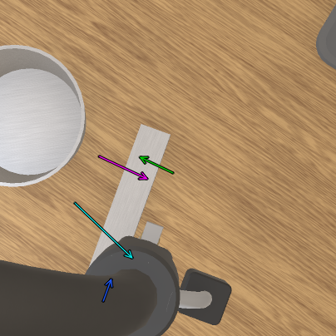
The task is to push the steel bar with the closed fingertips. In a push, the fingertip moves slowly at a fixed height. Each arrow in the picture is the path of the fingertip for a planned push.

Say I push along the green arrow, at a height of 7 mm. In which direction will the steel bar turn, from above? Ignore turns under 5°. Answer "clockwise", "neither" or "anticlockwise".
anticlockwise
